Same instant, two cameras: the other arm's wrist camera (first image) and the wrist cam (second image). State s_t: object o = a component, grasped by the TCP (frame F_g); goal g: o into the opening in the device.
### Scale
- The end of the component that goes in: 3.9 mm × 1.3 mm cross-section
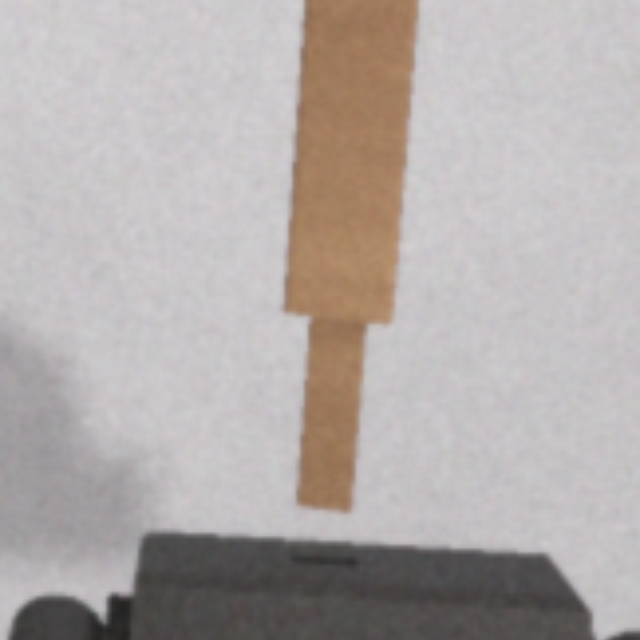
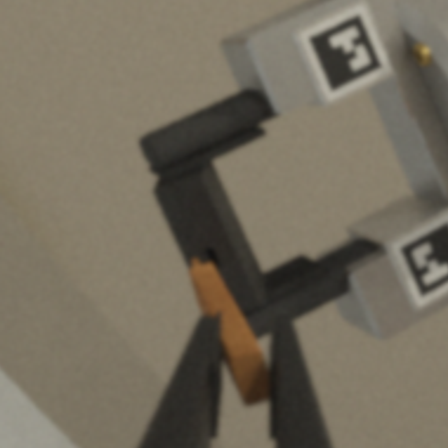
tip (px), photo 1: (324, 506)
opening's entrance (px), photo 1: (323, 560)
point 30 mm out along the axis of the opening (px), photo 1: (343, 122)
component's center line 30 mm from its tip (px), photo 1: (355, 89)
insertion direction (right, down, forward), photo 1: [-0.05, 1.00, -0.04]
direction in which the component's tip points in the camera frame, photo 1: [-0.05, 0.99, 0.16]
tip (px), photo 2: (196, 268)
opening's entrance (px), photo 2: (212, 258)
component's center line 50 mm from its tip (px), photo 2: (230, 335)
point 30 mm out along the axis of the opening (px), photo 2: (202, 308)
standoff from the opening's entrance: 2.8 mm
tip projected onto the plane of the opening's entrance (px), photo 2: (197, 263)
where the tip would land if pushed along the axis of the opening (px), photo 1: (322, 546)

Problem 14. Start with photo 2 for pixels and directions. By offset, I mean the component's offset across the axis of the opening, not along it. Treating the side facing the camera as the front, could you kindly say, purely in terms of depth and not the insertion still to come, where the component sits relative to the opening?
Behind it

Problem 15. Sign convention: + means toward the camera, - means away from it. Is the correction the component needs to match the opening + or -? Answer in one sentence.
The correction is +.

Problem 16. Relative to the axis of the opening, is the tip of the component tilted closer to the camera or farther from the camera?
farther

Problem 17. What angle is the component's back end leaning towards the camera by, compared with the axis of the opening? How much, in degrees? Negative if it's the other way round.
7

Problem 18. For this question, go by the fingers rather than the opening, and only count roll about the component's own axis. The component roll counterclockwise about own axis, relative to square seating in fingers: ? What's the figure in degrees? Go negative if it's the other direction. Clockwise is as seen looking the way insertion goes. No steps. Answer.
15

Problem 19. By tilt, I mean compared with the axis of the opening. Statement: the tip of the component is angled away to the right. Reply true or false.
false

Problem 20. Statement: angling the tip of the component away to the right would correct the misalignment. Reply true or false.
true

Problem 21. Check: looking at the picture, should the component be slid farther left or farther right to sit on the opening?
Farther right

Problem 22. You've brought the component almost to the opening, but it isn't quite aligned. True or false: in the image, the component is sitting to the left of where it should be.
True
